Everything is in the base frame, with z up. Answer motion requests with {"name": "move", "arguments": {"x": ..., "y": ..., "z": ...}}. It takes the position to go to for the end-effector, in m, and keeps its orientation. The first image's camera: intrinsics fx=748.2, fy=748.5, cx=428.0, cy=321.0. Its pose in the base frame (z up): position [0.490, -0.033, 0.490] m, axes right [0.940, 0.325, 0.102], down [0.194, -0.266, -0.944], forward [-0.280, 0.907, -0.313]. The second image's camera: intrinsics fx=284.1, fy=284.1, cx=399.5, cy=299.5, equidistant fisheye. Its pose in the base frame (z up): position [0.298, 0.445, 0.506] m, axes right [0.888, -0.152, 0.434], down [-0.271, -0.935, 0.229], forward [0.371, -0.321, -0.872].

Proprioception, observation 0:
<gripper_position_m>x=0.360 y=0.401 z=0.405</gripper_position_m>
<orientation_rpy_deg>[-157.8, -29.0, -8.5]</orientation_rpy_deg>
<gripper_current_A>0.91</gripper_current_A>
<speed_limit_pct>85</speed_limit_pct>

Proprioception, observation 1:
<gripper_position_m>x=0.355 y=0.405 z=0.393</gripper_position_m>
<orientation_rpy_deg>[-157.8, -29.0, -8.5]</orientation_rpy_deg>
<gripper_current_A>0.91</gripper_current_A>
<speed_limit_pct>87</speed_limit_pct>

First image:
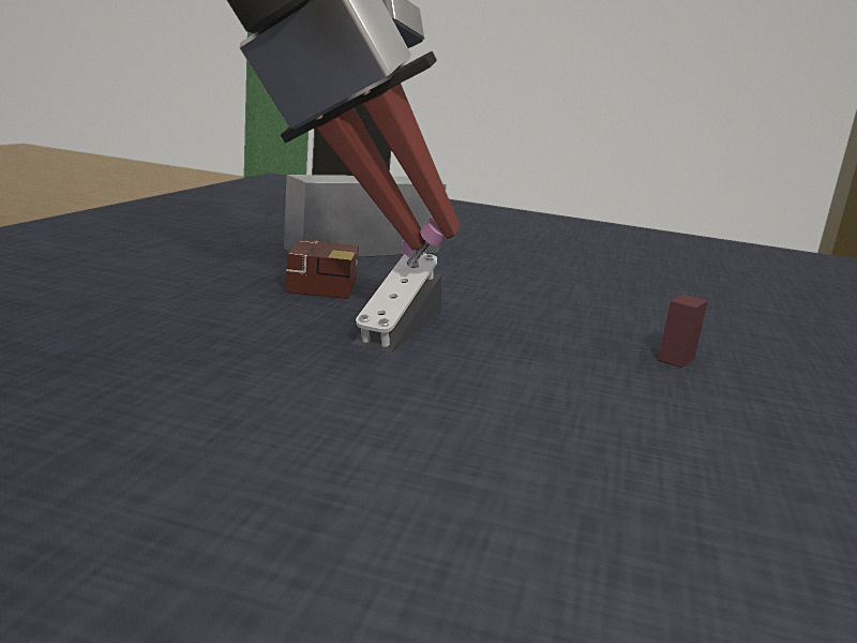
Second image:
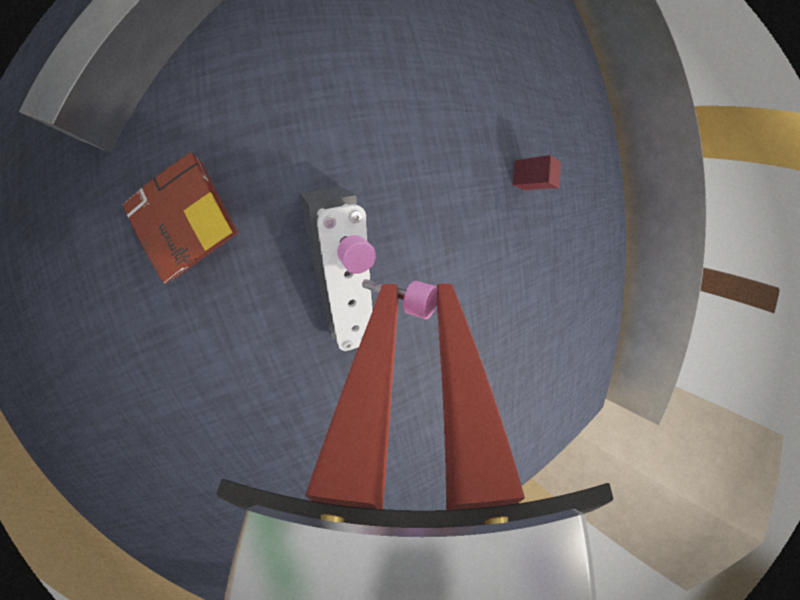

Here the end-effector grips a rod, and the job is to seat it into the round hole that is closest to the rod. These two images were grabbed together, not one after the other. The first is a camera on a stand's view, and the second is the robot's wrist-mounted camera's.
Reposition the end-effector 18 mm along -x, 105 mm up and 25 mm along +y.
{"name": "move", "arguments": {"x": 0.337, "y": 0.430, "z": 0.498}}
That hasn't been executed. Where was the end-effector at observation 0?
x=0.360 y=0.401 z=0.405
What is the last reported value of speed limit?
87%
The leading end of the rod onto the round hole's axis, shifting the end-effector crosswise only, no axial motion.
{"name": "move", "arguments": {"x": 0.351, "y": 0.405, "z": 0.393}}
